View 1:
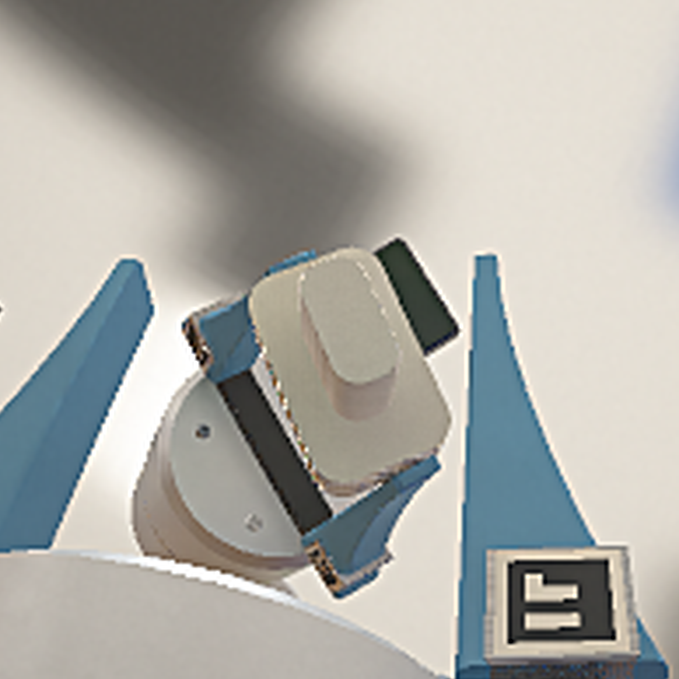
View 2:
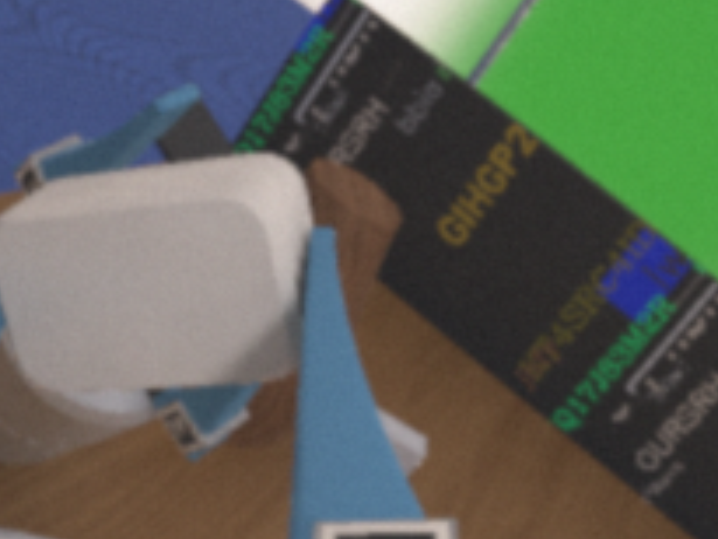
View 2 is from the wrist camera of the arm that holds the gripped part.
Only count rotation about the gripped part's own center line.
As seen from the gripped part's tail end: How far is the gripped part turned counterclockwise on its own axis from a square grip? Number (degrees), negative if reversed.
+8
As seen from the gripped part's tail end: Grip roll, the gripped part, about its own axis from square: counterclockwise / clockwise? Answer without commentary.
Counterclockwise
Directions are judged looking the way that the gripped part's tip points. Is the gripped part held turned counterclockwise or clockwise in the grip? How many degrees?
8° counterclockwise
